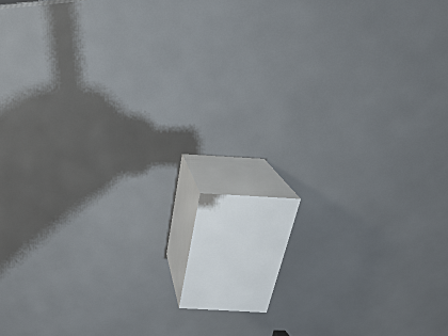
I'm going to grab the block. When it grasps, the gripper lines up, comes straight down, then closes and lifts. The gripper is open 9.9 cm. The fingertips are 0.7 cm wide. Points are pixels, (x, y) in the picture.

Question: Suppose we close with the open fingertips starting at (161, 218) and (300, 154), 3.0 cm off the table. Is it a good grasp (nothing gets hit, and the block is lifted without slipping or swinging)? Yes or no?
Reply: No
